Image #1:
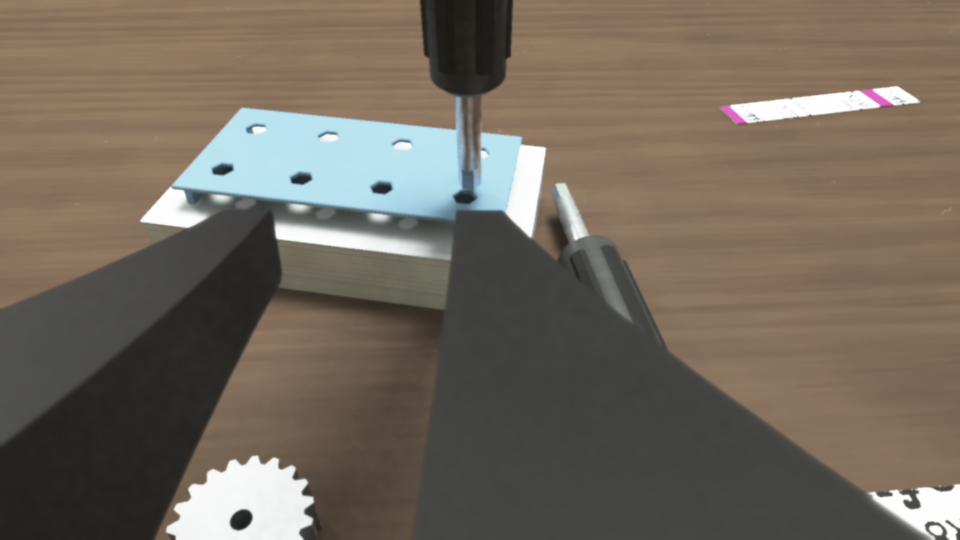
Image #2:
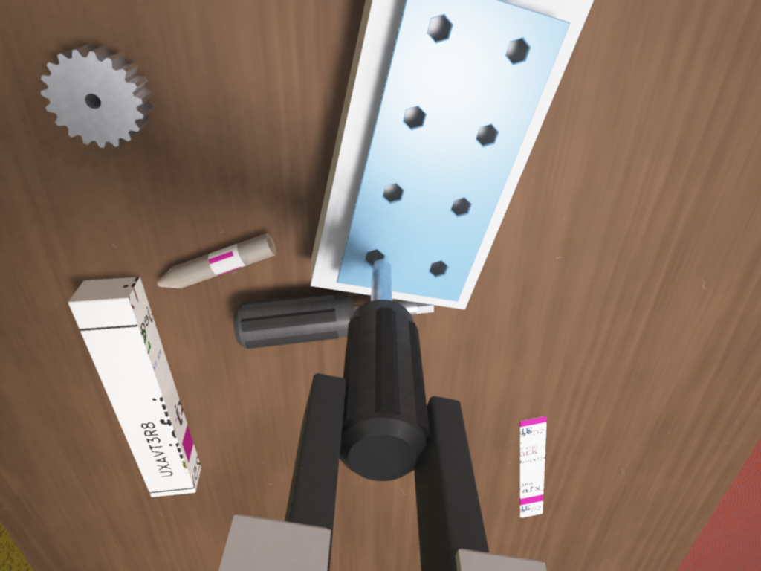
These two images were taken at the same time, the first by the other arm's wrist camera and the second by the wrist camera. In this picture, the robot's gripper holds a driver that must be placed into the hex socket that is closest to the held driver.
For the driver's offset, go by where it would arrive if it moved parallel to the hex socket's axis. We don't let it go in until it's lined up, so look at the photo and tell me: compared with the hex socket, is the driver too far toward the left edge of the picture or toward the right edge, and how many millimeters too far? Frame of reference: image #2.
Toward the right edge, 2.3 mm
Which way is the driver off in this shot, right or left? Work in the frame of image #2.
It's off to the right.
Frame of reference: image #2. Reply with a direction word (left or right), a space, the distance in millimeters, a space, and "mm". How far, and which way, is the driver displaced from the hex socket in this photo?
right 2.3 mm
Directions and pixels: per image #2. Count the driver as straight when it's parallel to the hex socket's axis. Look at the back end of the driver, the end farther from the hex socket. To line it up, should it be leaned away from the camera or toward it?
Away
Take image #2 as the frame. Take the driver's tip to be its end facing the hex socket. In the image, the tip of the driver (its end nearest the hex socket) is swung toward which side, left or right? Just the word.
right
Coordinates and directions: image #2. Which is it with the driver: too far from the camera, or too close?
Too far from the camera, 2.6 mm.
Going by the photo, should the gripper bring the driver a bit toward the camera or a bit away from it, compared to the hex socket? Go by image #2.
A bit toward the camera, 2.6 mm.
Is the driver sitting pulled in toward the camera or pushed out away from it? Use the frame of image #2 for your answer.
Pushed out away from the camera, 2.6 mm.
